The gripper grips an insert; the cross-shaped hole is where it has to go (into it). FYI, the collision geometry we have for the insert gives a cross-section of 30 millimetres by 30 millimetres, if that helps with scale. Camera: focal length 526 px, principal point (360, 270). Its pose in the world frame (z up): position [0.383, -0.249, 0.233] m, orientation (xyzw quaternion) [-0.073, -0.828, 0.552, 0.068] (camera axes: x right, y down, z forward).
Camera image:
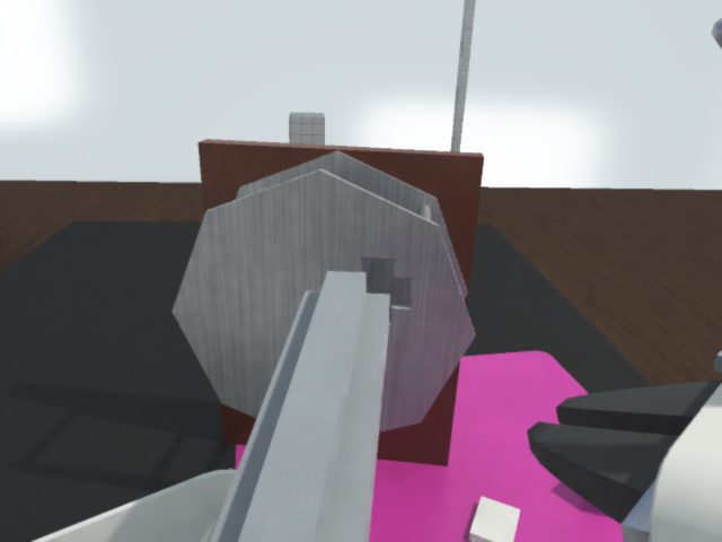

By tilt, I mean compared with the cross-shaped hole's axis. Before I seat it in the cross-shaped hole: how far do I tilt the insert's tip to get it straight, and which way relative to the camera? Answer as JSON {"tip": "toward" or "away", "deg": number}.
{"tip": "away", "deg": 6}
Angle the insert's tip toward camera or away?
away
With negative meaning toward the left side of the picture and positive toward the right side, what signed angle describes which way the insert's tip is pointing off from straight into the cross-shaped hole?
-2°
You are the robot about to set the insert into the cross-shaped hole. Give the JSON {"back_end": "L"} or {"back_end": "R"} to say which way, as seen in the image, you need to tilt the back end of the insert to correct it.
{"back_end": "L"}
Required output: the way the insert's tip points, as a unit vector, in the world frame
[-0.29, -0.95, 0.11]
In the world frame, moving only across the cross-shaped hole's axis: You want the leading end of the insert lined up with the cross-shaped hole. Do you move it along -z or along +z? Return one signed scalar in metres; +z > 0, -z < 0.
-0.012
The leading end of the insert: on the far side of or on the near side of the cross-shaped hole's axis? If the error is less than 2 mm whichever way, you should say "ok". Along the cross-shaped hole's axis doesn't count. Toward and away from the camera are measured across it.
Near side
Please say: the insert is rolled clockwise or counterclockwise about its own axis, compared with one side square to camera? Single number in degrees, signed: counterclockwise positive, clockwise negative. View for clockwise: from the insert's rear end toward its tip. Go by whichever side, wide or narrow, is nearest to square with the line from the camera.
+12
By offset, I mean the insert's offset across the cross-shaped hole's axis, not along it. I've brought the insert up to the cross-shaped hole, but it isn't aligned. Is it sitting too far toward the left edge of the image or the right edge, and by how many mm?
The left edge, 9 mm
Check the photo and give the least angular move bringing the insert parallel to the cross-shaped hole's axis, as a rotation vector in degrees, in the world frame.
[6, -2, -1]
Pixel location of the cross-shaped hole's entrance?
(376, 291)
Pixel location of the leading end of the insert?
(347, 308)
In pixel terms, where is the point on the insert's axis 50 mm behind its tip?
(325, 405)
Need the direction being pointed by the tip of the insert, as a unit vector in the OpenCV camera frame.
[0.10, -0.47, 0.87]
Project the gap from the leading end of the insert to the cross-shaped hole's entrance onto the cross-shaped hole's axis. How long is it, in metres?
0.042 m
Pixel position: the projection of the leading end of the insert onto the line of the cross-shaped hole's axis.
(367, 338)
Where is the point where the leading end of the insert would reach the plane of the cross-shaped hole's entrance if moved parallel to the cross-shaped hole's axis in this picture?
(360, 265)
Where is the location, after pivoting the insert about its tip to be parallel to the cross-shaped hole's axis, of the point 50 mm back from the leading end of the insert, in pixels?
(323, 389)
